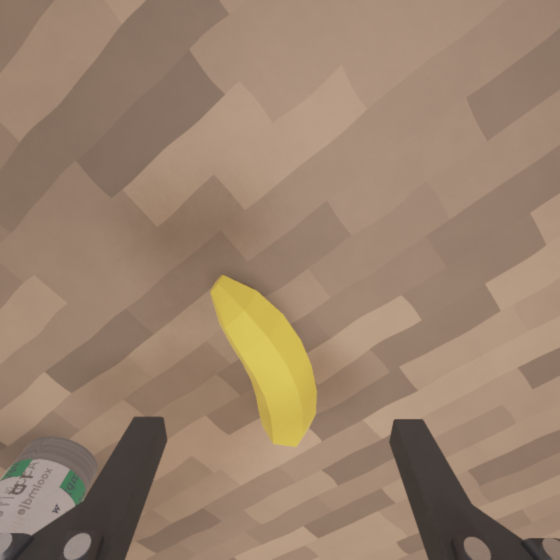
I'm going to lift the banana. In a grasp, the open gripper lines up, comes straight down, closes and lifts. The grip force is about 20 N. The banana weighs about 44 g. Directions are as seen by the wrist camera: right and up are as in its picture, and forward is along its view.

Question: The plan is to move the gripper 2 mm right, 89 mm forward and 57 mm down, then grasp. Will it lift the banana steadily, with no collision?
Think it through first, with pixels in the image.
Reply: Open fingertips: (222, 465) and (342, 466)
Their height above the table: 16 mm
Way in: clear.
Between the pads: nothing. They close 10 mm to the side of it.
Answer: No.

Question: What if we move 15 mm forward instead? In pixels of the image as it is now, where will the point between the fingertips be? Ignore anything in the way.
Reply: (278, 410)

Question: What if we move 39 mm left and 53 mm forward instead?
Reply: (189, 378)

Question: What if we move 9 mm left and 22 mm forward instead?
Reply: (253, 403)

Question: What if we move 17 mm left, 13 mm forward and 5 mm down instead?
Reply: (225, 429)
